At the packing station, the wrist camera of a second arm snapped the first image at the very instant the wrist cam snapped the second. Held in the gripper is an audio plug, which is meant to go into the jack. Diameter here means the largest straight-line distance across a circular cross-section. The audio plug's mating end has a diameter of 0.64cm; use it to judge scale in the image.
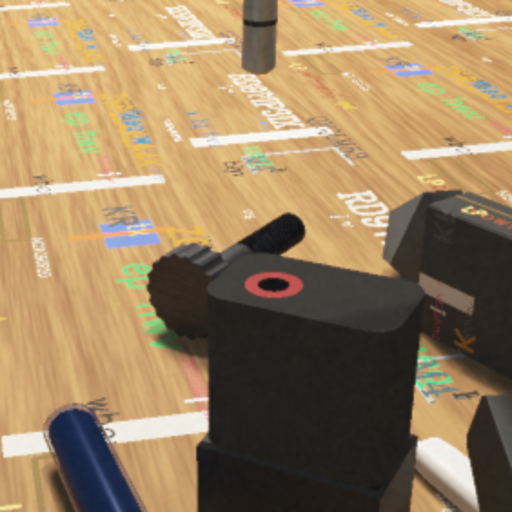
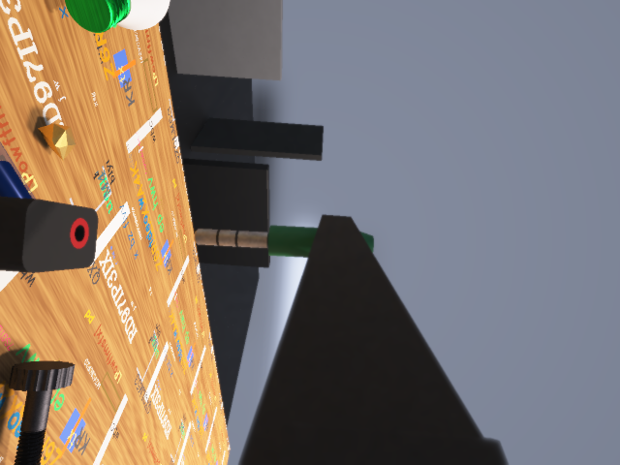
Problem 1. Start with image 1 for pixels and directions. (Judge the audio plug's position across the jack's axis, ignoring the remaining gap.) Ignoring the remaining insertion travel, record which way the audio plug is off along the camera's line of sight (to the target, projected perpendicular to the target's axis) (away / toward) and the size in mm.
Toward, 0.6 mm
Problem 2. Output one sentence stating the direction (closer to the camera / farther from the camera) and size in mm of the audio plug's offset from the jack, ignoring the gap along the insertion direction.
The audio plug is 0.6 mm closer to the camera.
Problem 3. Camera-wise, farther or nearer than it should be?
Nearer
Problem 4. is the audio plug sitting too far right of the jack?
no
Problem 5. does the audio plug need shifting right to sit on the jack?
yes
